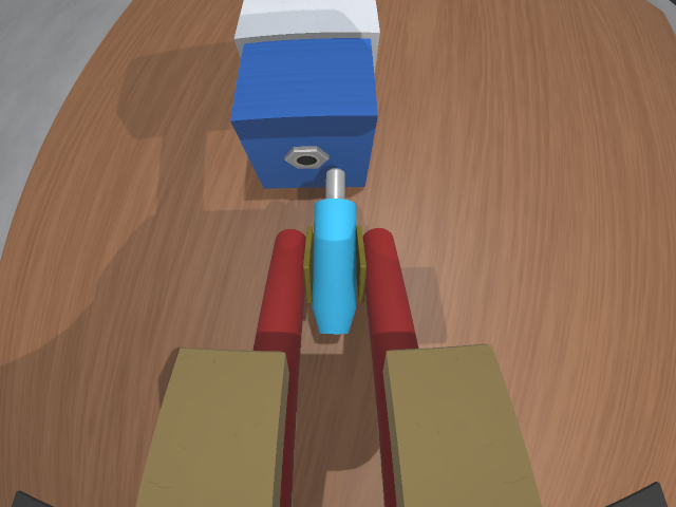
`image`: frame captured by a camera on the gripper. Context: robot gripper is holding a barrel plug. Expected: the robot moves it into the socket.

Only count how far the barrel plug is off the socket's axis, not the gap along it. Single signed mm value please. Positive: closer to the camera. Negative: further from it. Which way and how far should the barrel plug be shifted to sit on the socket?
2.8

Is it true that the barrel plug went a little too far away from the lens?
Yes

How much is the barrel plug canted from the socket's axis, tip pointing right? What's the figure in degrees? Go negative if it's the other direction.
1.1

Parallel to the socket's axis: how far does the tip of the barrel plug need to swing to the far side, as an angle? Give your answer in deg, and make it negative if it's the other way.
1.4
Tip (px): [335, 170]
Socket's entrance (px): [306, 160]
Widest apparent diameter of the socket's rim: 21 px
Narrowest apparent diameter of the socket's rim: 9 px
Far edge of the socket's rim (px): [307, 165]
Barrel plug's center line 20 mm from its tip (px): [334, 236]
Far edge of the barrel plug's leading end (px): [335, 173]
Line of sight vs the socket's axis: 62.4°
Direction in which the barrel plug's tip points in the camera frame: [0.01, -0.98, 0.19]
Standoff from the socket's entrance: 2.0 mm
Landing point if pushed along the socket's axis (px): [335, 164]
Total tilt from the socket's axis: 1.8°
